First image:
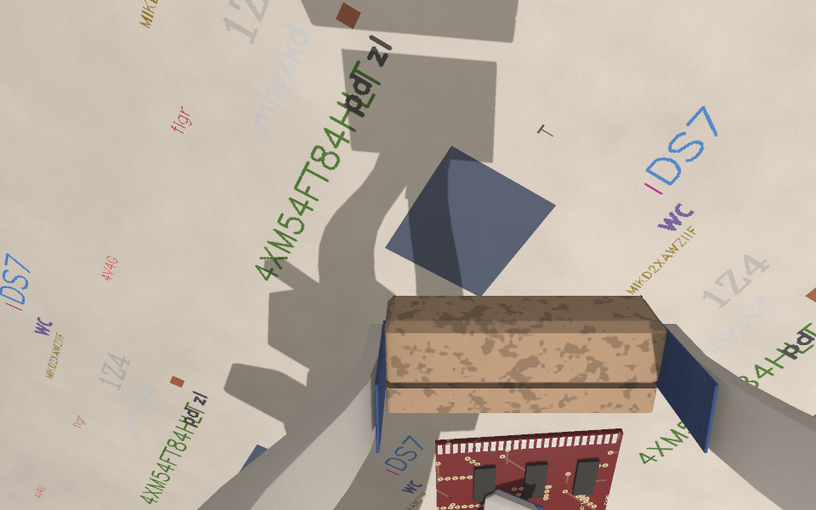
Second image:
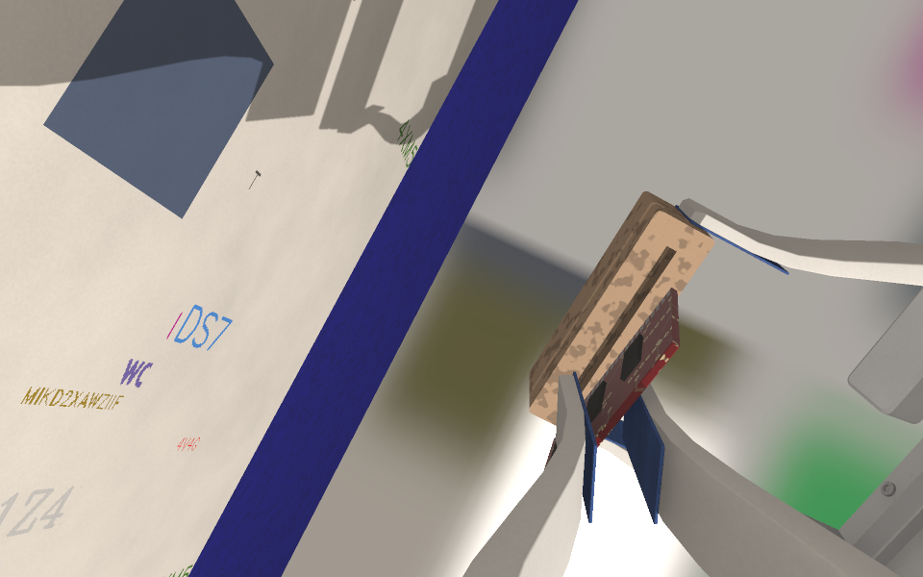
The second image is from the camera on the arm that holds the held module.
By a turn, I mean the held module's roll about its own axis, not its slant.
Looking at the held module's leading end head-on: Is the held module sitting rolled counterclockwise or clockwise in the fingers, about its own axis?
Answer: Counterclockwise

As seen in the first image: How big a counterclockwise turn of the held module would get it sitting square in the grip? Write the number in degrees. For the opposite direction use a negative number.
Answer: -31
